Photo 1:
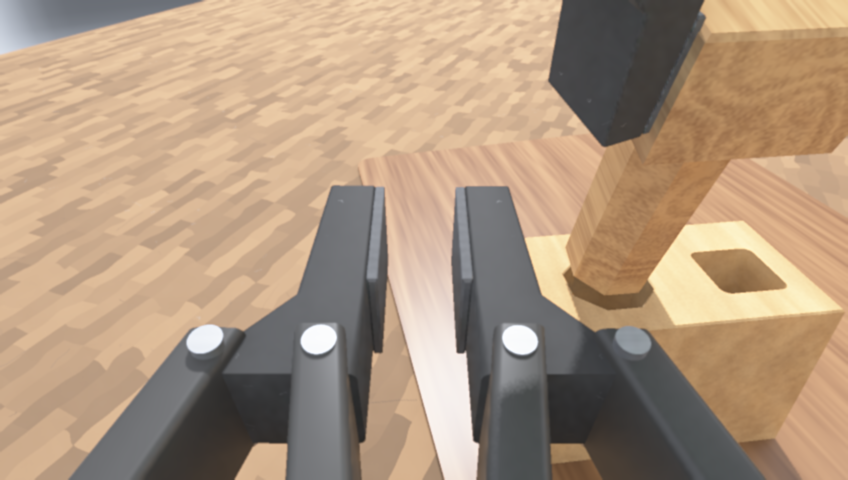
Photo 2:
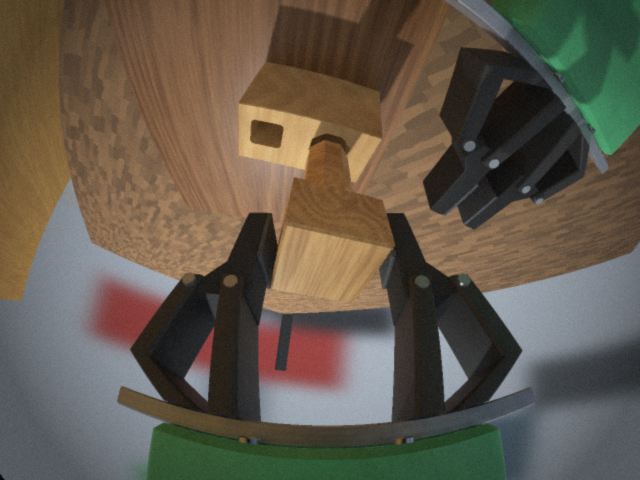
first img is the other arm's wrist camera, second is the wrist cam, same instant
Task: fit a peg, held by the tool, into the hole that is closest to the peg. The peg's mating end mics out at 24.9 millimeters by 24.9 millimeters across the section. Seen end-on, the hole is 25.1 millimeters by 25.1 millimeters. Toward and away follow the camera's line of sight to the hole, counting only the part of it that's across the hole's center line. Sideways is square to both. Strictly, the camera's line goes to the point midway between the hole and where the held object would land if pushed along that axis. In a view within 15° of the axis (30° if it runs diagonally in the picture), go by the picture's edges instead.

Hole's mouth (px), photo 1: [607, 280]
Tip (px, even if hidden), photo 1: [607, 260]
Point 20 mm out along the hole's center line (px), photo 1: [620, 226]
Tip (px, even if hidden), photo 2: [326, 158]
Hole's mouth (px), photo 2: [328, 149]
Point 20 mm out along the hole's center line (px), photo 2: [325, 171]
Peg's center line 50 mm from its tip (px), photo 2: [326, 202]
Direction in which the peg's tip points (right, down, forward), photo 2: [0.00, -0.68, 0.73]
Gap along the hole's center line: 6 mm
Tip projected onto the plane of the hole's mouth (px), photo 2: [327, 152]
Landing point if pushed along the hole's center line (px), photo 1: [604, 275]
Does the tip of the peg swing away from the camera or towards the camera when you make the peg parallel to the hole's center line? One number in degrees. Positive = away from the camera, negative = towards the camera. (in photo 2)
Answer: -20.4
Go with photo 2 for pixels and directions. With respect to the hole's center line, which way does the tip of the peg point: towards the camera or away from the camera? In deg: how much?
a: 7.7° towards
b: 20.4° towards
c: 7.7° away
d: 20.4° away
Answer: d
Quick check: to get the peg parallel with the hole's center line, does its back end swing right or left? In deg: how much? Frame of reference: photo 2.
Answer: Left, 3.6°
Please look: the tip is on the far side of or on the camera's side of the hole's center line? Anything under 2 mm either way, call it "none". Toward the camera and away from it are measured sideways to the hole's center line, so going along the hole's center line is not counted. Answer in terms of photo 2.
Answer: Far side
